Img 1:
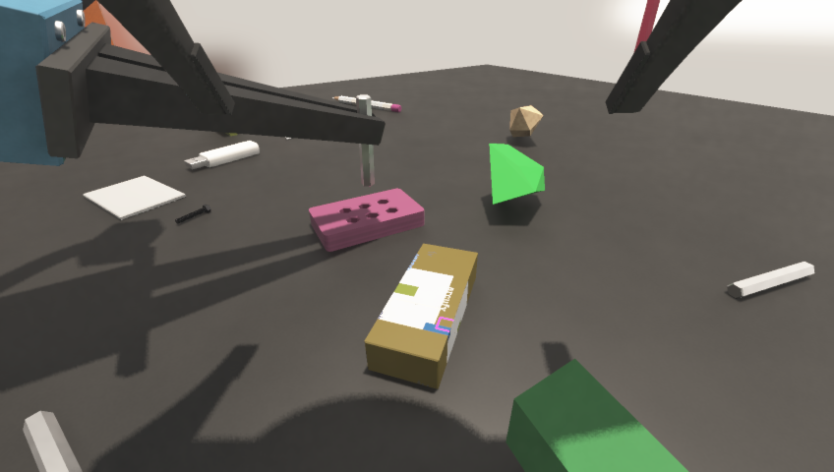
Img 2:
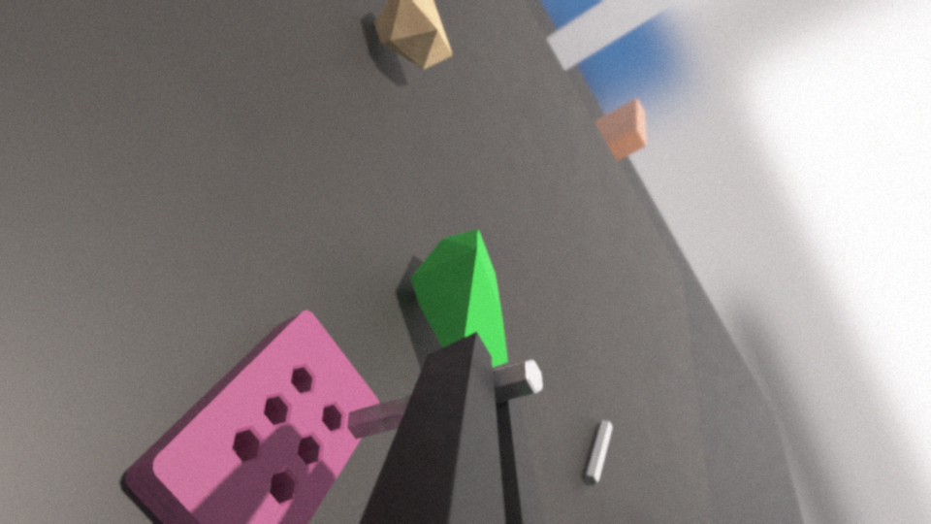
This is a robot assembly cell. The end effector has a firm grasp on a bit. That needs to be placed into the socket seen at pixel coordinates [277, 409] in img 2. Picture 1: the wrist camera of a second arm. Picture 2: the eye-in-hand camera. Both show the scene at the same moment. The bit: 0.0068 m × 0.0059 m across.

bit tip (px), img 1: [368, 184]
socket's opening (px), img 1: [364, 205]
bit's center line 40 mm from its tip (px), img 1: [363, 105]
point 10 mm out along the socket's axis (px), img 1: [362, 188]
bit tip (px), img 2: [355, 424]
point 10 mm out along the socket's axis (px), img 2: [307, 397]
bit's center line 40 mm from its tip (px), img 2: [516, 380]
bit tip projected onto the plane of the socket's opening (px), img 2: [304, 443]
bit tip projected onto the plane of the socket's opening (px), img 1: [370, 212]
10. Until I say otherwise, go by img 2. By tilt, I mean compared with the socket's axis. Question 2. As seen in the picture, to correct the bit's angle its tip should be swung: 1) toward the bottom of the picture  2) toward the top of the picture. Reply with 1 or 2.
1
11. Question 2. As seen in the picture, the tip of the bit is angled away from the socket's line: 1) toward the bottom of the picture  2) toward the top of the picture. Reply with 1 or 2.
2
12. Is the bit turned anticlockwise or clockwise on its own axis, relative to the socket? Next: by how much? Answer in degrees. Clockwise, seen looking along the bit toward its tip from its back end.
anticlockwise, 1 degree
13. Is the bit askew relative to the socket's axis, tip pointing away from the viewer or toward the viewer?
toward
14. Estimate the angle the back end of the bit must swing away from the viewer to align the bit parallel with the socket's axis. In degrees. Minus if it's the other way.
-2
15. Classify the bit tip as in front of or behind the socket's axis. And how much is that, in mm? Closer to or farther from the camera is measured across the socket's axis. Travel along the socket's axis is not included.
behind, 4.2 mm
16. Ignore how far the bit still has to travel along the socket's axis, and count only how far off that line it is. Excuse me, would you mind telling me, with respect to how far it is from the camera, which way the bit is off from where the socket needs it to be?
Too far from the camera
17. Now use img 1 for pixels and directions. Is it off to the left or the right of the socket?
right
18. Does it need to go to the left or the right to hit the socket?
left
